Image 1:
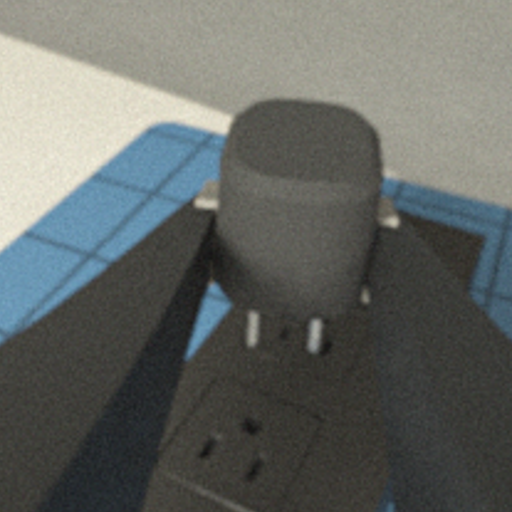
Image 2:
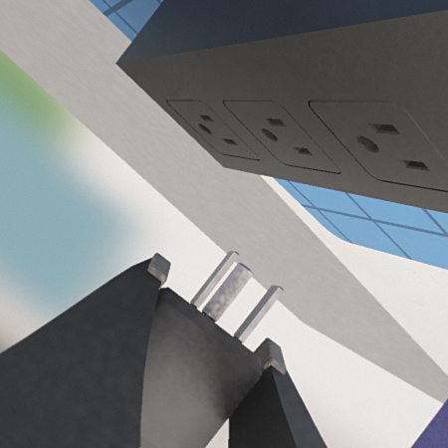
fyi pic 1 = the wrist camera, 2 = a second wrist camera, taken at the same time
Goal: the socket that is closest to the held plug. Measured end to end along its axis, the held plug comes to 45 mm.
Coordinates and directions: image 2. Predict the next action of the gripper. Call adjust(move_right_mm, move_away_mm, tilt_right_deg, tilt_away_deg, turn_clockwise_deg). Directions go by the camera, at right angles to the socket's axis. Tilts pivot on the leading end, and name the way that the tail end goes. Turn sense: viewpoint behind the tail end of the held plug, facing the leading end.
adjust(7.2, 2.2, 1, -2, 21)
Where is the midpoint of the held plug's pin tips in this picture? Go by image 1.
(284, 322)
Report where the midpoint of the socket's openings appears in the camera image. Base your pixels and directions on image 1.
(241, 441)
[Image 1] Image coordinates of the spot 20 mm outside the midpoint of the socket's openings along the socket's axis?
(245, 386)
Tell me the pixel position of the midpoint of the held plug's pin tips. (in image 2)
(252, 268)
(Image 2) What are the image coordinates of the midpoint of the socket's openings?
(384, 145)
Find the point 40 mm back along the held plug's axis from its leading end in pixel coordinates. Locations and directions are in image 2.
(146, 404)
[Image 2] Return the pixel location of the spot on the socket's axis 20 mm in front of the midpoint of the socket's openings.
(332, 213)
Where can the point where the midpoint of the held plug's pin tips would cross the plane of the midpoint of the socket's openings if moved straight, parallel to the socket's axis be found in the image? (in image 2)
(361, 125)
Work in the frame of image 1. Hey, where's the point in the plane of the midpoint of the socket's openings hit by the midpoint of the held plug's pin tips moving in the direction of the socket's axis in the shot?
(271, 447)
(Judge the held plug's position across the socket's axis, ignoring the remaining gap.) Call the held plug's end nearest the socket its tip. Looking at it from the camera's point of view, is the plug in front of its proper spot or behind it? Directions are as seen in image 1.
front
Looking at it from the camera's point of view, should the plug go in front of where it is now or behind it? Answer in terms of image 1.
behind
